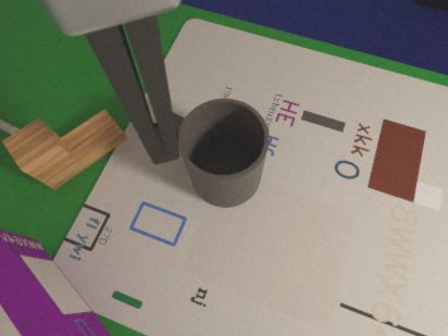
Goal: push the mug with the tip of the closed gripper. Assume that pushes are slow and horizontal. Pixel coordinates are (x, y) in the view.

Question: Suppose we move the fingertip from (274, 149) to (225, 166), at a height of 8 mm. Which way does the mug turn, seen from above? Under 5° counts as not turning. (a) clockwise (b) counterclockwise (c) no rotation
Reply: c
